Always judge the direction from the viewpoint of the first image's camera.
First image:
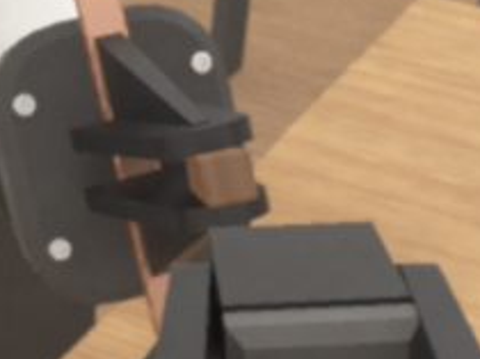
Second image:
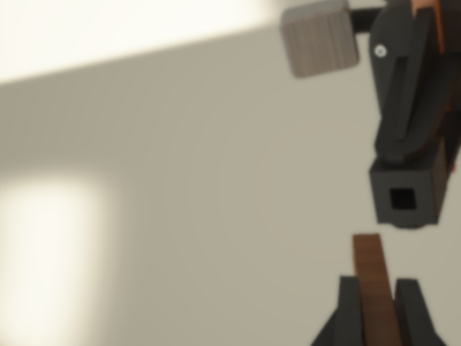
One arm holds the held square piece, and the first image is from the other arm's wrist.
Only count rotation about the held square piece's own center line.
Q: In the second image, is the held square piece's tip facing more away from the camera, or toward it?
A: Away

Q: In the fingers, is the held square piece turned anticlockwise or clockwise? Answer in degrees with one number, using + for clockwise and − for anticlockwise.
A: +2.4
